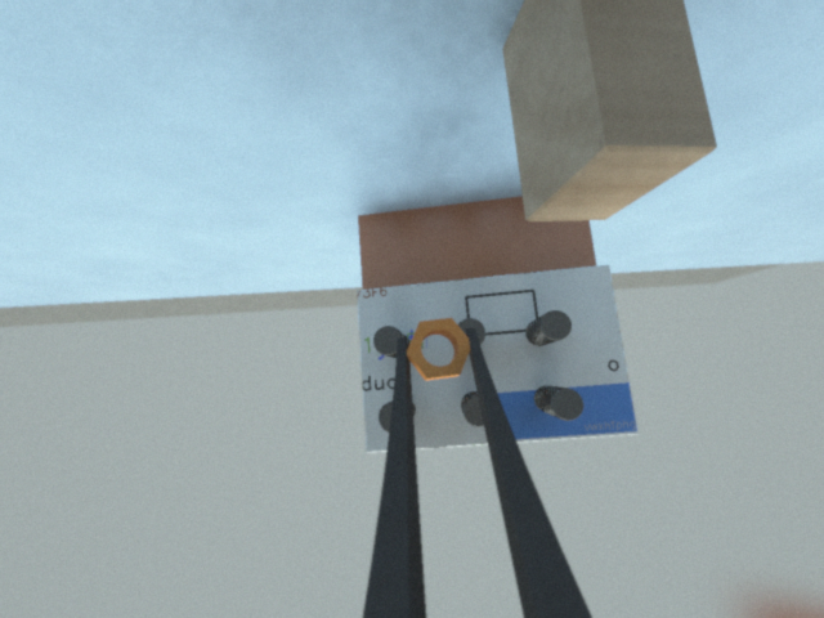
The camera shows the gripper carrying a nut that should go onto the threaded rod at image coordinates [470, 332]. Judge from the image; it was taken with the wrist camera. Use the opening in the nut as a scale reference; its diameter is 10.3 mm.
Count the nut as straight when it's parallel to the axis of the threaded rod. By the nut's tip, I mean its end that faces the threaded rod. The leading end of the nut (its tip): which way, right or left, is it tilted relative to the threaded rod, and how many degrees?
Left, 8°
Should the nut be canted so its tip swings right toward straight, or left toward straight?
Right
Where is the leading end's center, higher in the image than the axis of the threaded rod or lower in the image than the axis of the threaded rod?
lower
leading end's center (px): [436, 351]
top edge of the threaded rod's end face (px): [470, 318]
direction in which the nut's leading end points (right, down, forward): [-0.04, 0.24, 0.97]
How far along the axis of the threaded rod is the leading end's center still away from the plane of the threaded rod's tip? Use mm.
Can't tell exactly when looking along the axis: probably 5 to 19 mm. A side view would settle it.
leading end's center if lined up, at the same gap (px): [471, 329]
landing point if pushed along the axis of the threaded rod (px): [437, 353]
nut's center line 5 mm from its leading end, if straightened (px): [436, 350]
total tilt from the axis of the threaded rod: 9°
